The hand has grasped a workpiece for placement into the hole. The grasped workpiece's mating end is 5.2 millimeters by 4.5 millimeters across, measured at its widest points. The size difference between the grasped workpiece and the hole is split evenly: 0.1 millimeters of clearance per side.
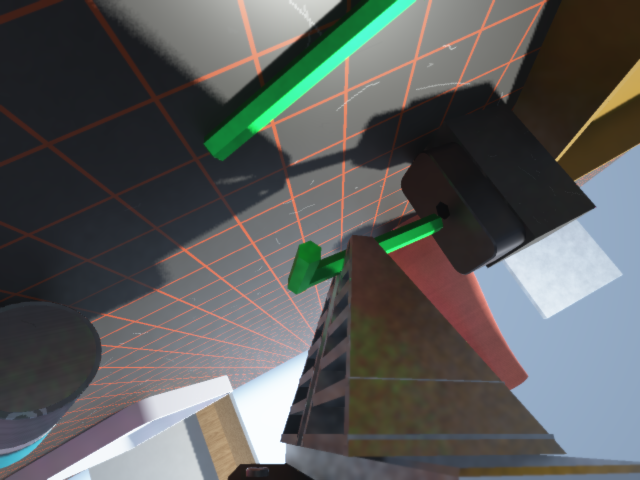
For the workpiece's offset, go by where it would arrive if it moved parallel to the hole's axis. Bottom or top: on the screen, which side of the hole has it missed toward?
bottom
